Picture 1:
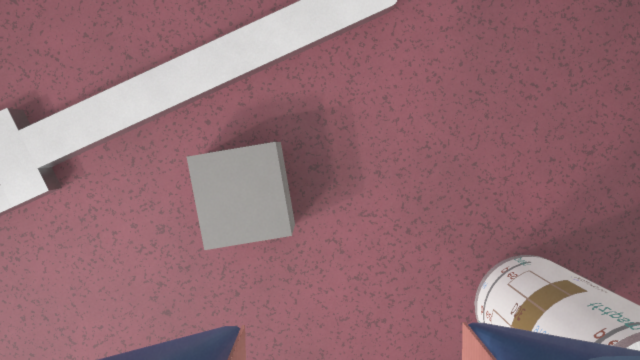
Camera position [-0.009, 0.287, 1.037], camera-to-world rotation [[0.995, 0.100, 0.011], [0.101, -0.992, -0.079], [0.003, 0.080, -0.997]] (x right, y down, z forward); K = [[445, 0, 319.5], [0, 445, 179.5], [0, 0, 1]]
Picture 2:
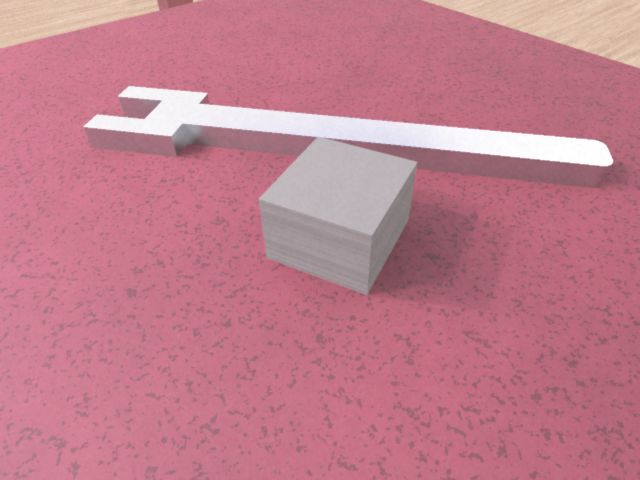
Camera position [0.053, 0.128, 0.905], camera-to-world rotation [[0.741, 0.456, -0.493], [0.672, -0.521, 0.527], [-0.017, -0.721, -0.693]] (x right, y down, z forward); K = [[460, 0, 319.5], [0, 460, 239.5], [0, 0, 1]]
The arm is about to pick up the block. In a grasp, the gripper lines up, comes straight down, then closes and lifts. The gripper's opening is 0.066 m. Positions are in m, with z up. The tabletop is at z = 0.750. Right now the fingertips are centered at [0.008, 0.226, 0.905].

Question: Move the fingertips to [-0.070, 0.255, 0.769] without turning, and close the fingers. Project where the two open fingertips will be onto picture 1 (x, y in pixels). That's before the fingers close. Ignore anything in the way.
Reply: [159, 187] and [268, 186]

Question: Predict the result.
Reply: A finger hits the block on the way in.

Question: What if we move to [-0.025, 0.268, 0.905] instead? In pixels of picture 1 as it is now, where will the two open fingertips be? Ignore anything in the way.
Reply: [150, 205] and [372, 202]
